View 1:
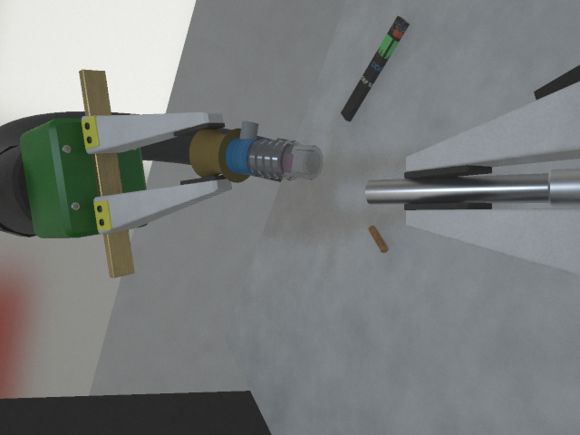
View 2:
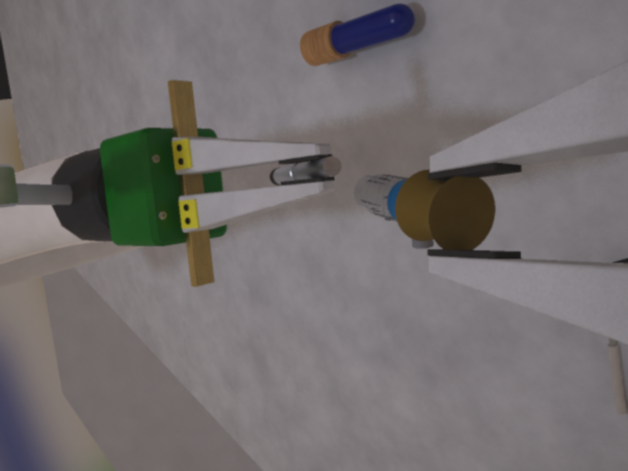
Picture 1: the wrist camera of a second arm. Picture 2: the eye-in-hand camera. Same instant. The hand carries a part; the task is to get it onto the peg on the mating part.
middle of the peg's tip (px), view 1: [370, 192]
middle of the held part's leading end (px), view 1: [313, 162]
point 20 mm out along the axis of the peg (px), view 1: [321, 193]
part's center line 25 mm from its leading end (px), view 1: [266, 158]
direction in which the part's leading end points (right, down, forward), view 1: [0.77, 0.14, -0.63]
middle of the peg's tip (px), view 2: [332, 166]
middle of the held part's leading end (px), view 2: [368, 191]
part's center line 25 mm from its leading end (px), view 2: [400, 199]
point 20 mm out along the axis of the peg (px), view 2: [347, 163]
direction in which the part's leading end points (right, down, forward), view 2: [-0.37, -0.18, 0.91]
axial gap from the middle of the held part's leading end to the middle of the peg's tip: 26.8 mm
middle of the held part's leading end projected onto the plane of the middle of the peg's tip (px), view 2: [346, 192]
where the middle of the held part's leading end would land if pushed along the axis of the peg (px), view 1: [376, 158]
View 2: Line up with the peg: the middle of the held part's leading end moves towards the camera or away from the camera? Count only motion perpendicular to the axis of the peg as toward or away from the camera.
towards
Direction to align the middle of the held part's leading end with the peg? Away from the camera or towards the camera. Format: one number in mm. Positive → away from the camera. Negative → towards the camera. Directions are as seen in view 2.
-5.2
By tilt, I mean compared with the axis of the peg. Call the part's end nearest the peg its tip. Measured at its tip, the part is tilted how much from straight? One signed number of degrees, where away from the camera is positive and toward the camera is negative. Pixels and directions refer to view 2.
-5°
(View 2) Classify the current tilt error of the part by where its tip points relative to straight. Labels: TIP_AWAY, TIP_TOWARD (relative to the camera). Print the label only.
TIP_TOWARD
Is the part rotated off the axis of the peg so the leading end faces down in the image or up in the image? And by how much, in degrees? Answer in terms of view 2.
8° up
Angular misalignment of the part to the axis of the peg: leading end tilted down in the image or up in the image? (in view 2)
up
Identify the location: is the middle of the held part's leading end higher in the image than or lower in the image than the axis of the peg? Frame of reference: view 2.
lower
